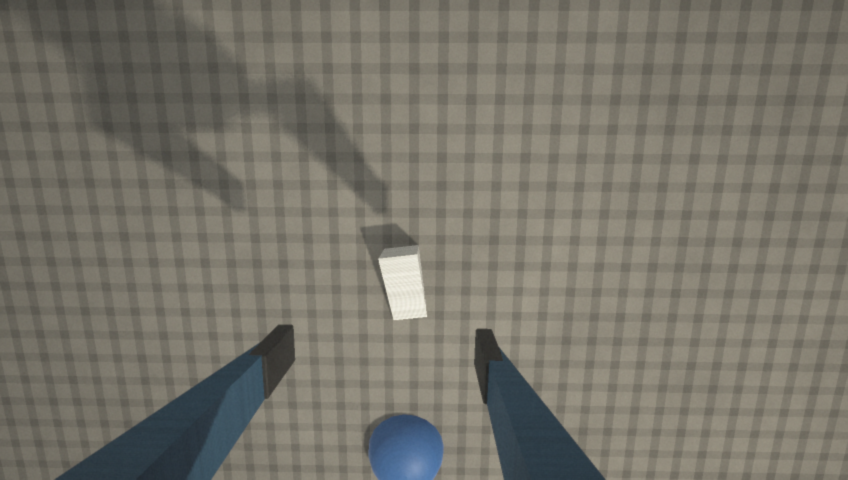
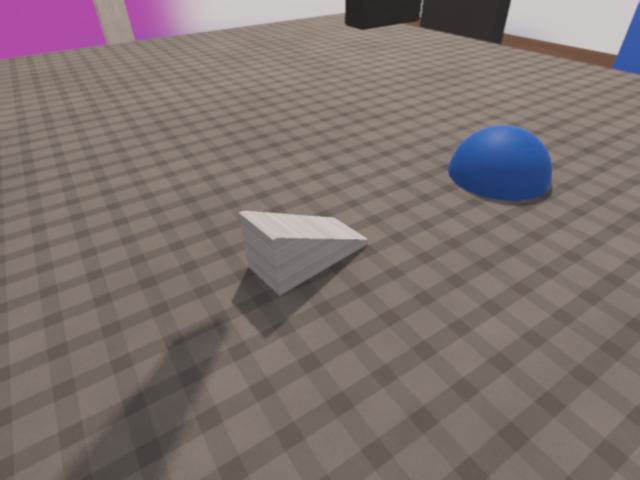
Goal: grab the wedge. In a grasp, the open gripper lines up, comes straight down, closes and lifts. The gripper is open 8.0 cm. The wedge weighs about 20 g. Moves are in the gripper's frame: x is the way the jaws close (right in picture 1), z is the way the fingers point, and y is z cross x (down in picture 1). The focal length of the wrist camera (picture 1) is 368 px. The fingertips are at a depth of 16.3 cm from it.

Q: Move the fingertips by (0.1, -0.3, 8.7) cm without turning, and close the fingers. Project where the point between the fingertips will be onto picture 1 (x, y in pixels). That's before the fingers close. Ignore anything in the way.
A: (402, 280)

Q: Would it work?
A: Yes.
